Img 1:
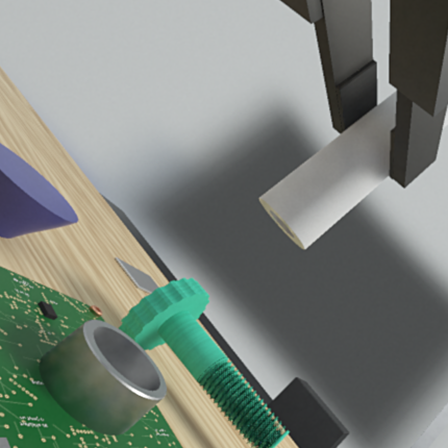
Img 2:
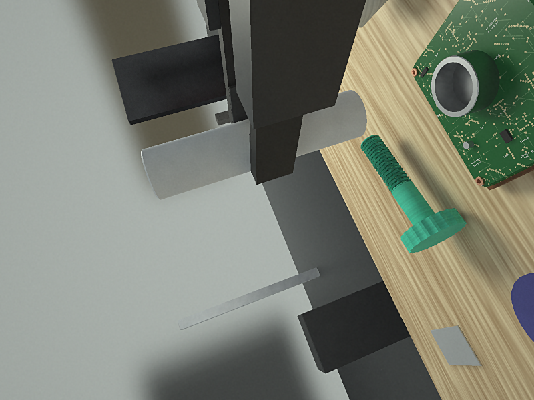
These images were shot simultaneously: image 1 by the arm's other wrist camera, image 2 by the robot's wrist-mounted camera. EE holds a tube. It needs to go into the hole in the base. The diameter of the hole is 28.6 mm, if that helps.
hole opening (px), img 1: (128, 358)
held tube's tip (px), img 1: (282, 224)
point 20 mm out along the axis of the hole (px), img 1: (180, 314)
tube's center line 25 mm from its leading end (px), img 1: (331, 183)
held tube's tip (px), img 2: (353, 113)
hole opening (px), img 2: (452, 87)
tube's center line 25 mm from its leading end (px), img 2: (311, 126)
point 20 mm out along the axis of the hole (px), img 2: (423, 96)
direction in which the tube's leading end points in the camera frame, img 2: [0.93, -0.31, 0.17]
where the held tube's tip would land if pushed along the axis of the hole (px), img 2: (455, 83)
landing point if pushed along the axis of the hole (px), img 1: (122, 356)

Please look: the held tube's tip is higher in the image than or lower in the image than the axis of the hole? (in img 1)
higher

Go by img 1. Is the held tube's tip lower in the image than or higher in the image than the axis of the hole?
higher

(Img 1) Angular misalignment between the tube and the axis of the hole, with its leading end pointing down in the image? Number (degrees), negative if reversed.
0

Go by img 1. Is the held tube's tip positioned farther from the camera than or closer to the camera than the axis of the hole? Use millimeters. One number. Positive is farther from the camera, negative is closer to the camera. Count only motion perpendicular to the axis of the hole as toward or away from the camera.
-3.2

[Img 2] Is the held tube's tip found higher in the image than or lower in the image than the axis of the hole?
higher

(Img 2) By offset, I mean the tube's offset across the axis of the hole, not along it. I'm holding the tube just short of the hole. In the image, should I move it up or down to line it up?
down
